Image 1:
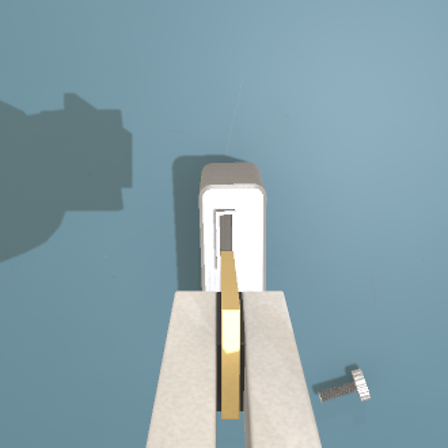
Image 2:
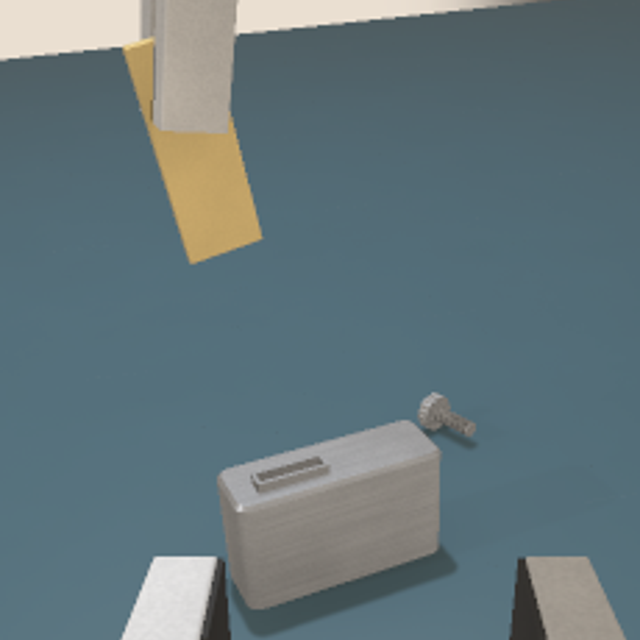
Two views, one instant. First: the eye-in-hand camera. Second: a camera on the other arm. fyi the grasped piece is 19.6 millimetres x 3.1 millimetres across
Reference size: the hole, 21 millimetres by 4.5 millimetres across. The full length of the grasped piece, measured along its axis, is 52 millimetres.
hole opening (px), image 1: [226, 242]
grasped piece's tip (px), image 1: [227, 289]
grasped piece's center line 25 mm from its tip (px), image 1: [228, 318]
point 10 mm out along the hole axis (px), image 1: [226, 251]
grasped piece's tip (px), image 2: [225, 249]
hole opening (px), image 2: [290, 468]
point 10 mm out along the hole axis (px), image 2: [287, 441]
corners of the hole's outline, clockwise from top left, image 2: [255, 474], [318, 456], [324, 463], [260, 481]
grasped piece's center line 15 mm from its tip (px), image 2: [209, 194]
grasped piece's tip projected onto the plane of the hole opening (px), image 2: [253, 480]
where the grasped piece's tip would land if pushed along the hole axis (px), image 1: [224, 210]

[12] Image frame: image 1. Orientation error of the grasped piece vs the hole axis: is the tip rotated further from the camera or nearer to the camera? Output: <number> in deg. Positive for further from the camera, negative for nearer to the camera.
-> 9

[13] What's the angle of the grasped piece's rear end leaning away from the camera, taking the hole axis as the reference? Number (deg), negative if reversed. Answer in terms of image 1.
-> -9

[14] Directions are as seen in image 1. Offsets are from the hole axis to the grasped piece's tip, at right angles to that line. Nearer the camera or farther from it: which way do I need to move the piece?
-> Farther from it.

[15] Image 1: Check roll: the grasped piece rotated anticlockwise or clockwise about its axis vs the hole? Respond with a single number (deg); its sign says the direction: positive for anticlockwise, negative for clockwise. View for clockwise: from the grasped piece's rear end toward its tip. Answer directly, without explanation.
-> -1
